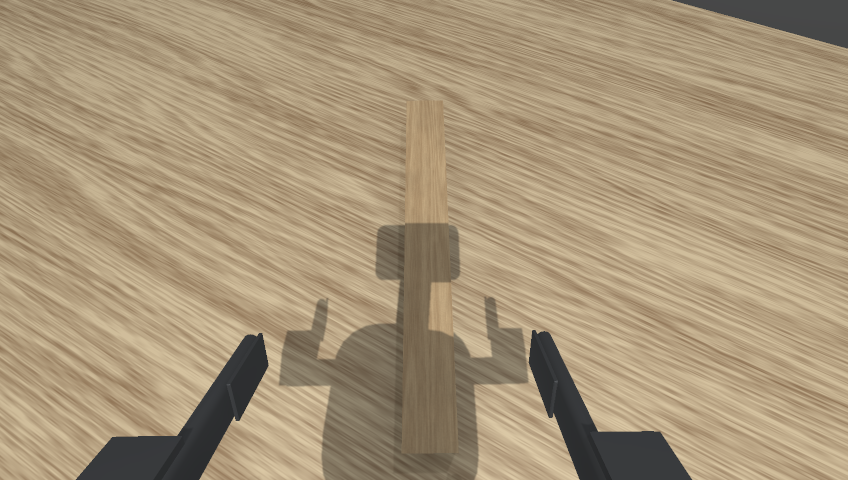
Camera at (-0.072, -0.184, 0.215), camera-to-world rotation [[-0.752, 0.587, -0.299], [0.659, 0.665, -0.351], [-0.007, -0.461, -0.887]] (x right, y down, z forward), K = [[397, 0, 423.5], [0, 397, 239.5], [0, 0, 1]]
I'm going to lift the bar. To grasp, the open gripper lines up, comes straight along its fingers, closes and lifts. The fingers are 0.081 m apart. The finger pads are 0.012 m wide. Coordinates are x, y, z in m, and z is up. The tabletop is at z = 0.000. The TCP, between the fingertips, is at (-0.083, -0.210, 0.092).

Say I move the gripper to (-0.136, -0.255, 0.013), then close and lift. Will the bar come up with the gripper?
Yes.

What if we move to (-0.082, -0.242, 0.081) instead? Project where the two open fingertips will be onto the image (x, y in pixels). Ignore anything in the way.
(228, 288) and (453, 286)

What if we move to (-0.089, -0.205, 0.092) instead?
(291, 346) and (554, 343)
